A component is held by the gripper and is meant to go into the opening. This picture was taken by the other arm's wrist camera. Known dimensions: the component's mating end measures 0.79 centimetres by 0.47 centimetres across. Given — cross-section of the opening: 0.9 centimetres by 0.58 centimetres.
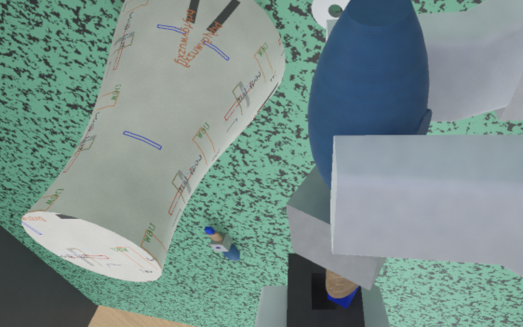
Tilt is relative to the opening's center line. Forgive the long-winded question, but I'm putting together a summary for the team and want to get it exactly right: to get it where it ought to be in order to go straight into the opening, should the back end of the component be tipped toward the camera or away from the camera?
Away
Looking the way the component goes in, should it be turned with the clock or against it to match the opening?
Against it
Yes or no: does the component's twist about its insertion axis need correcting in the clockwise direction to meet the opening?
No
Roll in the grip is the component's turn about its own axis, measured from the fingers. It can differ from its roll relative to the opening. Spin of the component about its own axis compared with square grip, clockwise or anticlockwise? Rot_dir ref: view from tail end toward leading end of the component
clockwise
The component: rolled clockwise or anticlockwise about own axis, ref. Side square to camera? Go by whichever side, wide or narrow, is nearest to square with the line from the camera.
clockwise
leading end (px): [345, 289]
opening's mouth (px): [324, 290]
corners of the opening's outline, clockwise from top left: [311, 273], [336, 273], [338, 309], [311, 309]
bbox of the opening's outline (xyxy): [311, 273, 338, 309]
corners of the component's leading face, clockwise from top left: [343, 271], [362, 280], [346, 309], [327, 299]
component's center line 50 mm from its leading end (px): [365, 124]
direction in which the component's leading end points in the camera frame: [0.02, 0.65, 0.76]
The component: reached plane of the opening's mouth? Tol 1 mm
yes
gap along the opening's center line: 1 mm
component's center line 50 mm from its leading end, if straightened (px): [370, 116]
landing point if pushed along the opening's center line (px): [345, 291]
